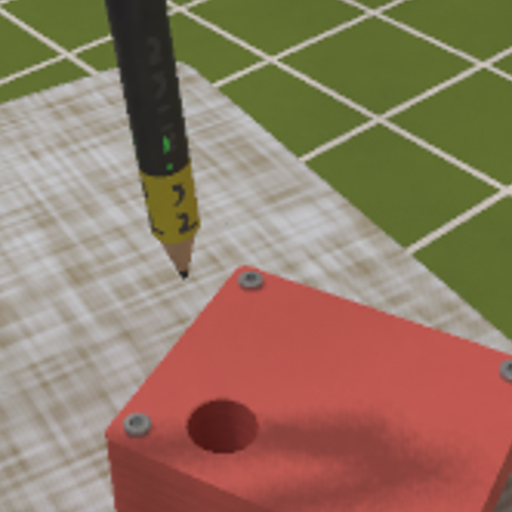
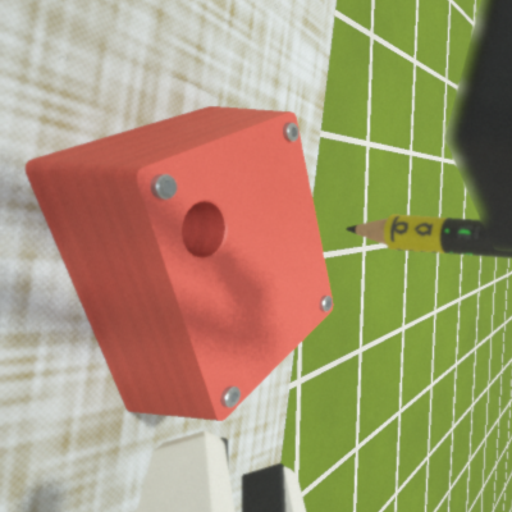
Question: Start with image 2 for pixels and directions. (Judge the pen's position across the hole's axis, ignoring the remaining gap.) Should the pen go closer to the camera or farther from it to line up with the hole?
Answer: Farther
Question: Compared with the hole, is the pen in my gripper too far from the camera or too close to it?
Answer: It's too close to the camera.
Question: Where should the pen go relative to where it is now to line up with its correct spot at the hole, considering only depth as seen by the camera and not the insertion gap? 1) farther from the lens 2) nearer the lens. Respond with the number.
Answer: 1
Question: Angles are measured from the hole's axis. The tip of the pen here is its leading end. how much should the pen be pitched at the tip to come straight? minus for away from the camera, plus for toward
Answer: +6.1°
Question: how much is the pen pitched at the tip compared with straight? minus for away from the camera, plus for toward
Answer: -6.1°
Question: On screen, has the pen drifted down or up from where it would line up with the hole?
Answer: Up
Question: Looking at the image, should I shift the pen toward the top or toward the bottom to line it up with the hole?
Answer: Shift it toward the bottom of the image.
